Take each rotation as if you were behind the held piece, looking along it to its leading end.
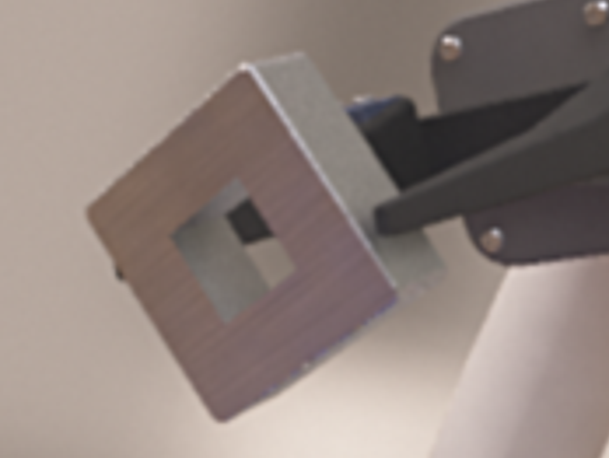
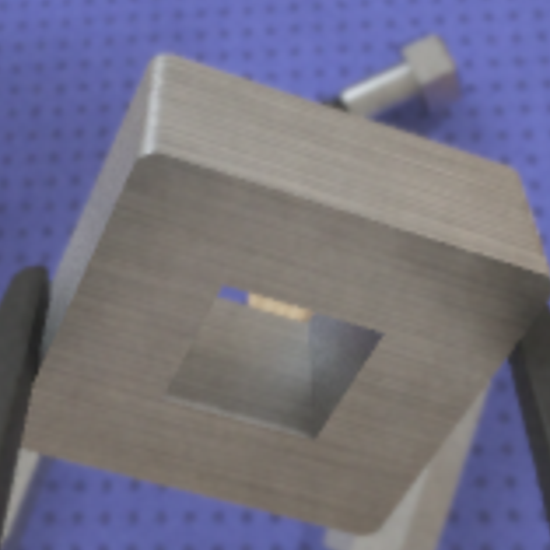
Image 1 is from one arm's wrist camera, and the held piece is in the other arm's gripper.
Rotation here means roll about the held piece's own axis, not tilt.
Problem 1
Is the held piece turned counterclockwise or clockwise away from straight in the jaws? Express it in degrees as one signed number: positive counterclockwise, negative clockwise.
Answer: -24
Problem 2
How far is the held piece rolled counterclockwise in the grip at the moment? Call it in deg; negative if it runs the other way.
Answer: -24
